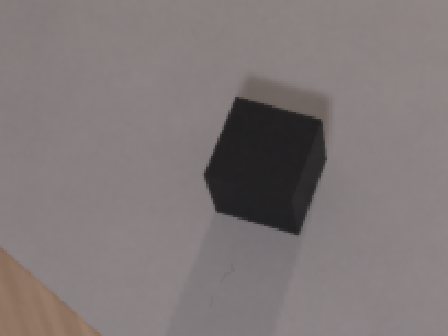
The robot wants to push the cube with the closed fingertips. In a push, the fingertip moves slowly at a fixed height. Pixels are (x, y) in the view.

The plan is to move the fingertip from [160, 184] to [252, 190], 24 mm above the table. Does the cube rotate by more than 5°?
Yes.
